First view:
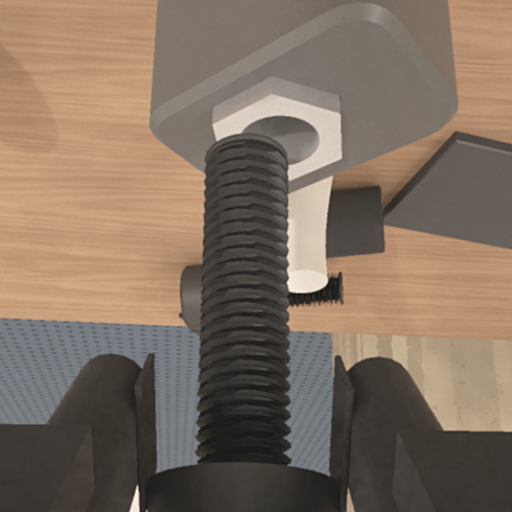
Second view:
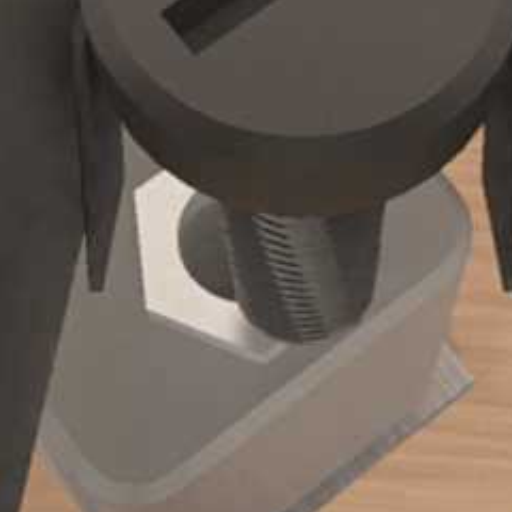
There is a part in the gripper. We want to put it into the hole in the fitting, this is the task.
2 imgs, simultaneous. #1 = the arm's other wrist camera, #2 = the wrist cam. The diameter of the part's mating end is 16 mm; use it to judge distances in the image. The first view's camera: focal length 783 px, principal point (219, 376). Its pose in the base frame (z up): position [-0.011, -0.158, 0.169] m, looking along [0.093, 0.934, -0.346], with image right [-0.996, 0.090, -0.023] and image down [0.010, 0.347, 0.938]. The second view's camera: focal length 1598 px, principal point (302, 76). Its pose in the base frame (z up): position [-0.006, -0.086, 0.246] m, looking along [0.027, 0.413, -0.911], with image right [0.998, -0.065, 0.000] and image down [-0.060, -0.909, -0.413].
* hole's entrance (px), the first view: (278, 142)
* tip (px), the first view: (246, 157)
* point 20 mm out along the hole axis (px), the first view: (279, 228)
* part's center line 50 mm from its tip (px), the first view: (243, 409)
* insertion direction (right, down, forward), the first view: [0.02, -0.94, 0.35]
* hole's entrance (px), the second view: (247, 234)
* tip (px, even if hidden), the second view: (302, 277)
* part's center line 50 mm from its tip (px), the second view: (302, 90)
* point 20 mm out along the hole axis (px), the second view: (241, 173)
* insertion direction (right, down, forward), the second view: [0.00, 0.41, 0.91]
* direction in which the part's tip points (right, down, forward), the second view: [0.00, 0.41, 0.91]
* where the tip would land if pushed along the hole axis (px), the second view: (302, 302)
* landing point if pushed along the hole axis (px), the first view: (247, 115)
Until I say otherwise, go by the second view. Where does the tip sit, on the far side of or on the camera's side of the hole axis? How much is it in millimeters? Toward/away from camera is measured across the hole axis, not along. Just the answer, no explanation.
camera's side, 8.5 mm
